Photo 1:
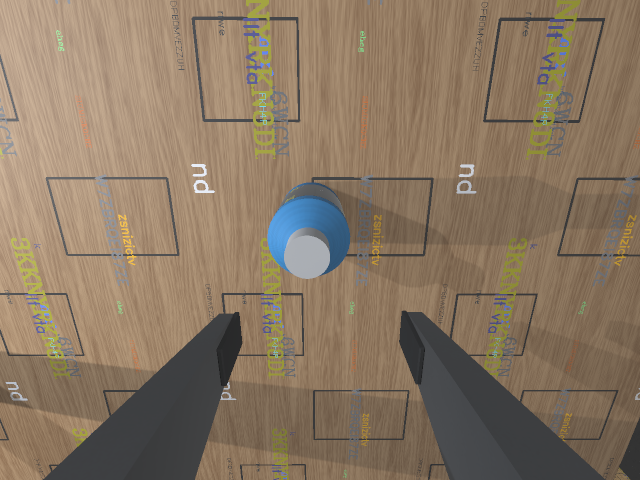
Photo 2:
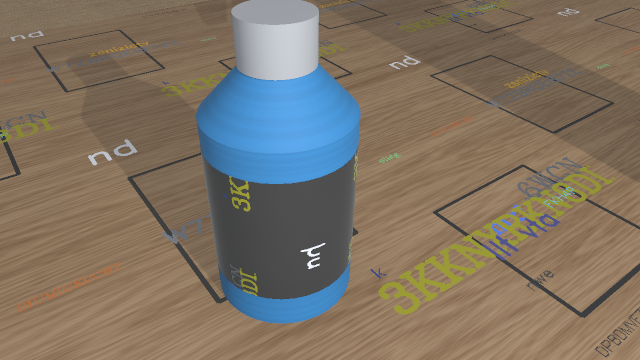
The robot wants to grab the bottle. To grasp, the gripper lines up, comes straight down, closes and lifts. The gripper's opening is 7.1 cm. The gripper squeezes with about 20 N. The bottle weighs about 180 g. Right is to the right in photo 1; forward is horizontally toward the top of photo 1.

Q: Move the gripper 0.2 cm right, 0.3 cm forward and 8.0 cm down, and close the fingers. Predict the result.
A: It's held firmly, and lifts cleanly.
